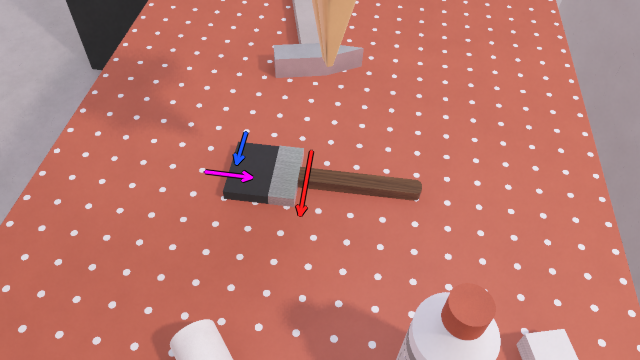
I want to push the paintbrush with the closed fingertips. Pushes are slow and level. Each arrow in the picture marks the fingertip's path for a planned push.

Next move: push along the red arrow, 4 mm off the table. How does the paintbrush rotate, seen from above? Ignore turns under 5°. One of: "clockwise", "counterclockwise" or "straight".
clockwise
